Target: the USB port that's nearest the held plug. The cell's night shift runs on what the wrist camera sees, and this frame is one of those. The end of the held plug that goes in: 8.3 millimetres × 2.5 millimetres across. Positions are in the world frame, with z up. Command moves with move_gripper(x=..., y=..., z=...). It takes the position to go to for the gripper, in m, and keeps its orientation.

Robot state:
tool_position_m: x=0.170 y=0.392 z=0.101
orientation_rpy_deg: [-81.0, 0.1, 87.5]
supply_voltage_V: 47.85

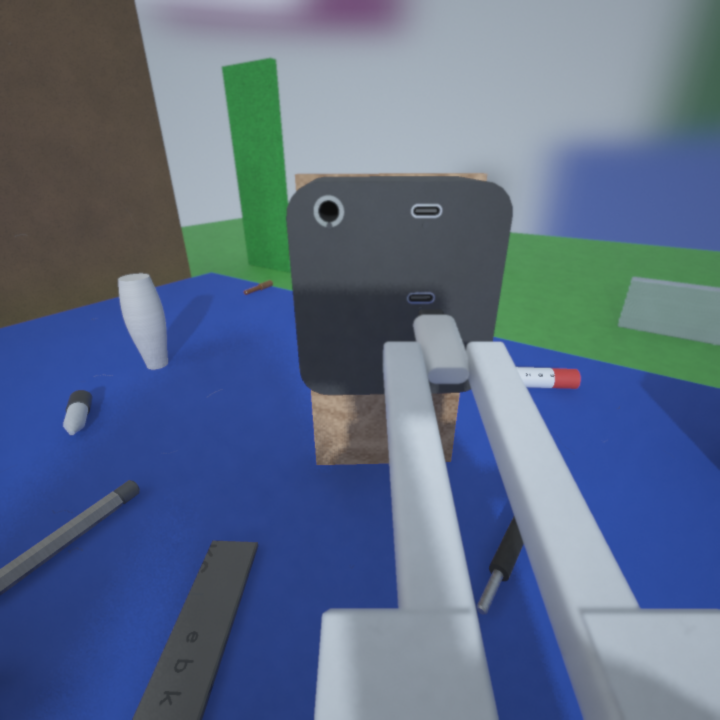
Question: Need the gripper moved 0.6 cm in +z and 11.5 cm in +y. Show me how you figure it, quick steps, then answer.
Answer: Now at x=0.170 y=0.392 z=0.101
Move by x=0.000 y=0.115 z=0.006
x: 0.170 + 0.000 = 0.170
y: 0.392 + 0.115 = 0.507
z: 0.101 + 0.006 = 0.107
Final answer: move_gripper(x=0.170, y=0.507, z=0.107)
